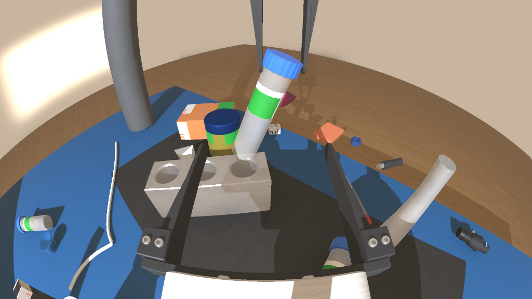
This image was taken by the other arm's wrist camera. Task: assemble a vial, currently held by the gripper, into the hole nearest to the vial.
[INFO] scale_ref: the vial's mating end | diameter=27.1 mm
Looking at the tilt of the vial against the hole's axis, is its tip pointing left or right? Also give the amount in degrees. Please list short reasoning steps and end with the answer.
Tip at x=243, y=152
50 mm back along its center line: x=258, y=116
If it were straight, that would be at x=240, y=113
The difference has a component of 17.9 px right
At about 1.01 px/mm, that's 17.9 / 1.01 = 17.7 mm
Its top leans asin(17.7 / 50) = 21° that way, so its tip points left
Answer: 21 degrees left
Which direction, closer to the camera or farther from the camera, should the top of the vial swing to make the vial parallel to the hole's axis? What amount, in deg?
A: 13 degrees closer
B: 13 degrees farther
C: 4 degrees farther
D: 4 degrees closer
C
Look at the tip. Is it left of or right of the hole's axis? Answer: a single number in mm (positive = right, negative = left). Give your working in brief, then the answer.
Tip at x=243, y=152, hole at x=243, y=166
Gap along the axis ≈ 15.2 mm
Pushed straight in, it lands at x=244, y=162
Its miss has a component of 1.2 px right
Scale that way ≈ 0.85 px/mm
Offset = 1.2 / 0.85 = 1.4 mm
Answer: 1.4
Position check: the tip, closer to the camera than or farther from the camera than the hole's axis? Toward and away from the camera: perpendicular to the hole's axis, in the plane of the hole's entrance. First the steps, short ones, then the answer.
Tip at x=243, y=152, hole at x=243, y=166
Gap along the axis ≈ 15.2 mm
Pushed straight in, it lands at x=244, y=162
Its miss has a component of 4.5 px farther from the camera
Scale that way ≈ 0.58 px/mm
Offset = 4.5 / 0.58 = 7.8 mm
Answer: farther
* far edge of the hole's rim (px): x=242, y=158
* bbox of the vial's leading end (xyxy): [233, 145, 253, 160]
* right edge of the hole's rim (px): x=256, y=165
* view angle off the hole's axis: 46 degrees
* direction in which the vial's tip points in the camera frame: [-0.37, 0.72, 0.59]
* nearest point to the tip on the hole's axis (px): x=242, y=157
